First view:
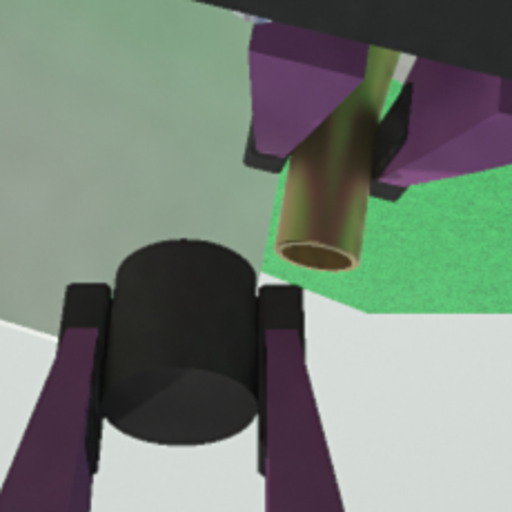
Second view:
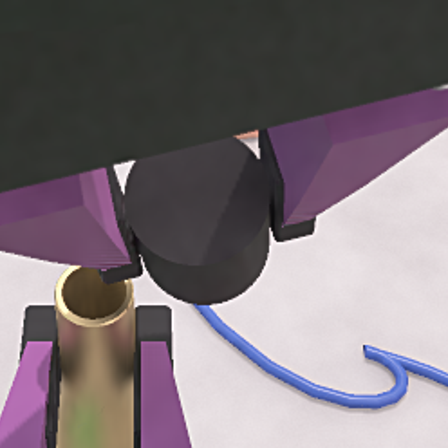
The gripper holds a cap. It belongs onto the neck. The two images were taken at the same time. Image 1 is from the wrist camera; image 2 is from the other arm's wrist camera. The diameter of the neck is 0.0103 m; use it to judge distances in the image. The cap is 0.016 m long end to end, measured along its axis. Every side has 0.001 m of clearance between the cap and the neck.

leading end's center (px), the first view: [186, 279]
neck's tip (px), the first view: [316, 257]
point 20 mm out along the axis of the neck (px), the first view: [289, 438]
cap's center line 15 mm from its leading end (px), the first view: [180, 401]
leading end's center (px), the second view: [204, 240]
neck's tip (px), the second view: [94, 290]
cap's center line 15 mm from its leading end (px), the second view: [196, 196]
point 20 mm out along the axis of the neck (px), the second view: [88, 186]
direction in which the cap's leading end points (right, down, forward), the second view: [0.12, 0.54, 0.83]
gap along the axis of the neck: 4.8 mm
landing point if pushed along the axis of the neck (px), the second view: [202, 263]
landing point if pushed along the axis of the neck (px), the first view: [195, 240]
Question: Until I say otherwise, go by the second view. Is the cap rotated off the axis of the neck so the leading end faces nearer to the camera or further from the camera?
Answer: further
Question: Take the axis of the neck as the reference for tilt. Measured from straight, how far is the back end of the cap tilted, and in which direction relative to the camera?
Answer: 19°, toward the camera
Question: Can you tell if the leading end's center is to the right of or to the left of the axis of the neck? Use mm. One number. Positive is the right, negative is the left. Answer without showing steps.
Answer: 14.2
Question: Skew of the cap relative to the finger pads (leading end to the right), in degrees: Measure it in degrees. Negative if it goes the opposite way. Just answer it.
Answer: 0
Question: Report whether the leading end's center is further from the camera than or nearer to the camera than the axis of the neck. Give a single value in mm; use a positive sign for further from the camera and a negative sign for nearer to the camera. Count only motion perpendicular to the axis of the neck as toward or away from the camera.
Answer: 4.5
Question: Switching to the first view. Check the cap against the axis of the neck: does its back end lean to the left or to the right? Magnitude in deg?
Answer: right, 9 degrees
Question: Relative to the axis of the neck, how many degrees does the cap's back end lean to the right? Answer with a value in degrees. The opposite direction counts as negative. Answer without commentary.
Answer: 9
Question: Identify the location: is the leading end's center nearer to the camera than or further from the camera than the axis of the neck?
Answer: further
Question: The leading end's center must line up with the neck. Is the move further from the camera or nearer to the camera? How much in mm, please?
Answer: nearer, 2.5 mm
